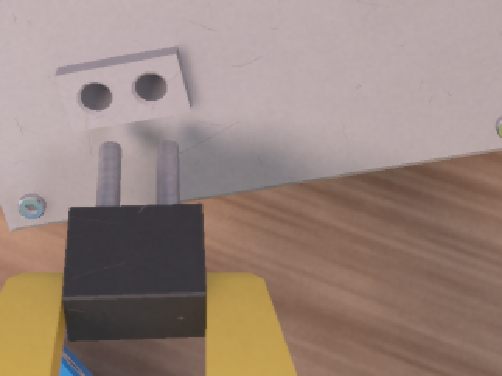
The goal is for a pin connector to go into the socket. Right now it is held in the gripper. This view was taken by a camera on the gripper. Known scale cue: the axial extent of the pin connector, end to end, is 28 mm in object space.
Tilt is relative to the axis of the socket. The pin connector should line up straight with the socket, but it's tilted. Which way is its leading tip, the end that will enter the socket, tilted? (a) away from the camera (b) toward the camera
b
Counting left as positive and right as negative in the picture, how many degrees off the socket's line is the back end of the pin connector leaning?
-5°
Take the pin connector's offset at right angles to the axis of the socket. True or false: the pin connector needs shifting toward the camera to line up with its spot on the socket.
True
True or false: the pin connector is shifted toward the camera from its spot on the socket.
False
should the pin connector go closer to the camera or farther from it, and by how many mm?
closer to the camera, 6 mm
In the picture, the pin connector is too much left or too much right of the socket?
Too much right
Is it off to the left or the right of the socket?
right
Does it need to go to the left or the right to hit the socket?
left
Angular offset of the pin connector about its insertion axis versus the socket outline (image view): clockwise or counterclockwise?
clockwise
